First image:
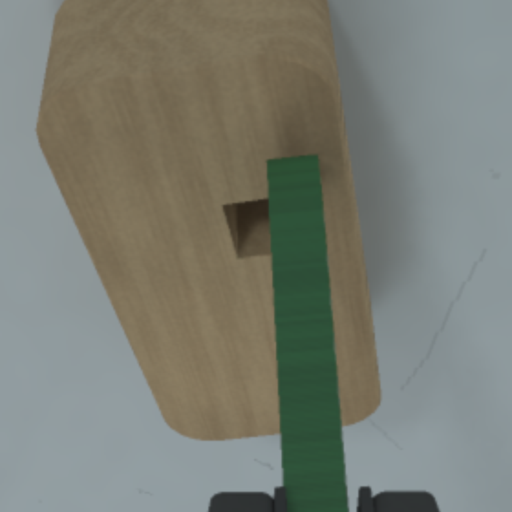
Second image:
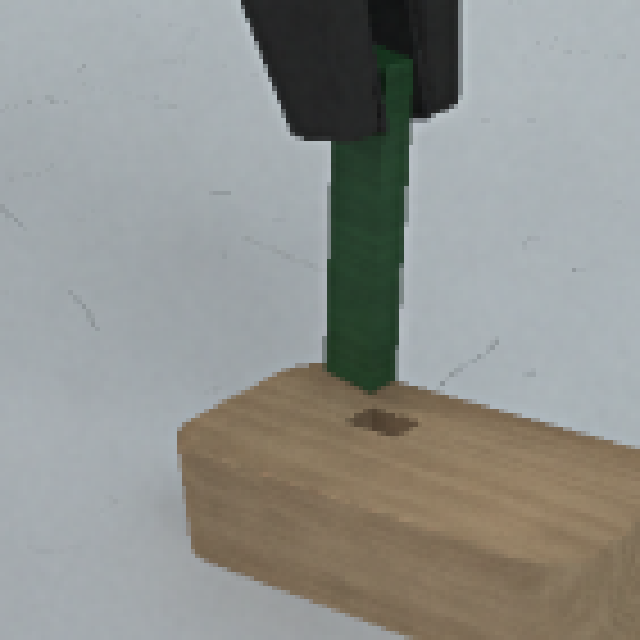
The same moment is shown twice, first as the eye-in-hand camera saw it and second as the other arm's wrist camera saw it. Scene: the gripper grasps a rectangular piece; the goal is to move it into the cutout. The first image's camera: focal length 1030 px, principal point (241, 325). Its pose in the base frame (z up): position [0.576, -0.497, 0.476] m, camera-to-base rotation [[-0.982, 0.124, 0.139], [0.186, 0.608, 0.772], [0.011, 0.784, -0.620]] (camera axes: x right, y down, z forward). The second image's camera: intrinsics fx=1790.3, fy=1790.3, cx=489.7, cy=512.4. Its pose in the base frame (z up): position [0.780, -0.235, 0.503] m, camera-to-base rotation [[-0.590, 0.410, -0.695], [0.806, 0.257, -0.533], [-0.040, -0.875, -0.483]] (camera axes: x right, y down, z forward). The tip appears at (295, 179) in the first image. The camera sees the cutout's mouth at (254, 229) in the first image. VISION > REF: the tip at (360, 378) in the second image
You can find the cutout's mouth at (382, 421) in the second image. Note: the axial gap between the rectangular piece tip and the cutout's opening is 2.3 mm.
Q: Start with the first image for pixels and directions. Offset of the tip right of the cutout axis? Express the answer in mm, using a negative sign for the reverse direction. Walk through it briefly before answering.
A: Tip at (295, 179), cutout at (254, 229)
Gap along the axis ≈ 2.3 mm
Pushed straight in, it lands at (294, 166)
Its miss has a component of 43.2 px right
Scale that way ≈ 7.87 px/mm
Offset = 43.2 / 7.87 = 5.5 mm
Answer: 5.5
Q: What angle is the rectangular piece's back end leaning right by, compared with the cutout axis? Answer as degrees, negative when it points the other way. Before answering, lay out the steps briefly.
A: Tip at (295, 179)
30 mm back along its center line: (310, 403)
If it were straight, that would be at (308, 381)
The difference has a component of 2.4 px right
At about 9.5 px/mm, that's 2.4 / 9.5 = 0.3 mm
Its back end leans asin(0.3 / 30) = 1° that way, so its tip points left
Answer: 1
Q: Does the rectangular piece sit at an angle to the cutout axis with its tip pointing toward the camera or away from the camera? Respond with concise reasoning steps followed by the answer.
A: Tip at (295, 179)
30 mm back along its center line: (310, 403)
If it were straight, that would be at (308, 381)
The difference has a component of 25.1 px away from the camera
At about 5.39 px/mm, that's 25.1 / 5.39 = 4.7 mm
Its back end leans asin(4.7 / 30) = 9° that way, so its tip points toward the camera
Answer: Toward
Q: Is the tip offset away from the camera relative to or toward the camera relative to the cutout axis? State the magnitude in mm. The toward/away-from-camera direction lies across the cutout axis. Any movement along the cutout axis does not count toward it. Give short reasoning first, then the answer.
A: The first image: tip at (295, 179), cutout at (254, 229)
The second image: tip at (360, 378), cutout at (382, 421)
Let g be the gap along the axis, d the offset away from the first image's camera, and s the offset to the right in the first image
s ≈ 5.5 mm
In the first image it looks -5.9 mm out along the axis: 0.72 g + 0.69 d - 0.02 s = -5.9
In the second image it looks 7.2 mm out along the axis: 0.9 g - 0.33 d + 0.29 s = 7.2
Solving: g = 2.3 mm, d = -10.8 mm
Answer: Toward, 10.8 mm
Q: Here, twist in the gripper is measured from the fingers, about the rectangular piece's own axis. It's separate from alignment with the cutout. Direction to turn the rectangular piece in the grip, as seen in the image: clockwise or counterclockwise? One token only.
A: clockwise
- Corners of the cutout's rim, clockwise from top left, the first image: (222, 205), (272, 198), (284, 252), (237, 259)
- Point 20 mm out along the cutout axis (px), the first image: (257, 351)
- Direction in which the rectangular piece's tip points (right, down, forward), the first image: [-0.03, -0.87, 0.49]
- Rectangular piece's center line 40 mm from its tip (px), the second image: (370, 144)
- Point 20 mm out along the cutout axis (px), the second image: (373, 301)
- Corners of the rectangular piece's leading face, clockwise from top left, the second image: (328, 373), (350, 362), (391, 383), (370, 394)
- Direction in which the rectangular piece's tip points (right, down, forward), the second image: [-0.08, 0.82, 0.57]
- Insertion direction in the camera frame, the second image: [0.04, 0.87, 0.48]
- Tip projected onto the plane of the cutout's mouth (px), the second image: (361, 391)
